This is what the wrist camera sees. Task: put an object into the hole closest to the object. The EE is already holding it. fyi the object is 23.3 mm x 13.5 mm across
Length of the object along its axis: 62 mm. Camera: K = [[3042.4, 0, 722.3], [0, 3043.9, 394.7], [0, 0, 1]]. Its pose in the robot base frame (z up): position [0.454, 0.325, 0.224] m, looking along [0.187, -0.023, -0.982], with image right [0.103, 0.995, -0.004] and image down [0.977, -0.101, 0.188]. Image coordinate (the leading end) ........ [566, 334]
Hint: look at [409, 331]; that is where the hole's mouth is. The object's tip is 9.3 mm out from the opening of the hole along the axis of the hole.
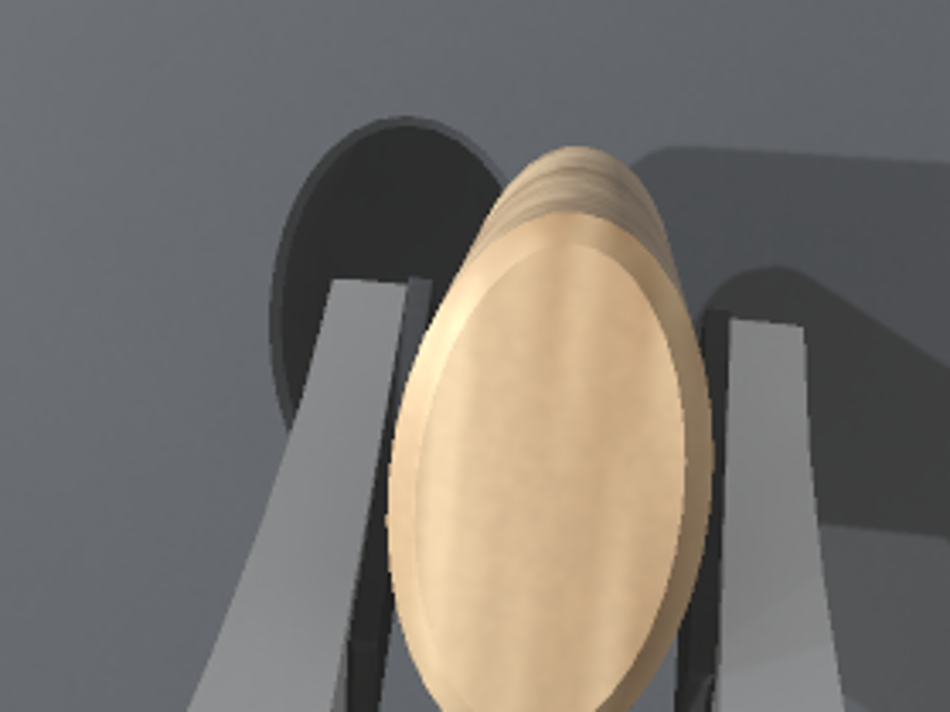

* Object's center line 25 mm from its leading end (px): [561, 384]
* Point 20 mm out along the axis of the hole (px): [372, 389]
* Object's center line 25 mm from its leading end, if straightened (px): [540, 412]
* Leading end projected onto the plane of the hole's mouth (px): [574, 309]
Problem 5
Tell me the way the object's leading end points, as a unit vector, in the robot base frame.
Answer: [0.06, -0.05, -1.00]
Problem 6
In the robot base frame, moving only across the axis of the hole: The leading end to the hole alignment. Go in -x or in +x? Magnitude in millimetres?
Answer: 0.3 mm +x
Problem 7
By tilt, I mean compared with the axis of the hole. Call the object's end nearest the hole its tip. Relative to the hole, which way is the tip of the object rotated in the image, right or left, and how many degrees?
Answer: Left, 3 degrees
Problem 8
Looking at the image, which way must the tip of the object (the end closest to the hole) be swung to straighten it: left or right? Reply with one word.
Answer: right
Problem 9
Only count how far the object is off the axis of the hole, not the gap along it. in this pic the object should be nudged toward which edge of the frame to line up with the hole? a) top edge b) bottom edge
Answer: b
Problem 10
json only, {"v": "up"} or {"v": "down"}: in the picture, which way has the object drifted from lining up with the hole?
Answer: {"v": "up"}
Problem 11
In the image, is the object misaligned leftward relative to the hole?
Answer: No
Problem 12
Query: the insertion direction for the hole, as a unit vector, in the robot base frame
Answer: [0.00, 0.00, -1.00]
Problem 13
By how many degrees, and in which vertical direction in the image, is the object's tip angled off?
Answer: 4° down
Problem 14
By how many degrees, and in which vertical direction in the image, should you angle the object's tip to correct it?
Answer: 4° up
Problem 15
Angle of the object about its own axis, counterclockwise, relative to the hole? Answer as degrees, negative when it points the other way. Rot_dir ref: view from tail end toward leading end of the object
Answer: -6
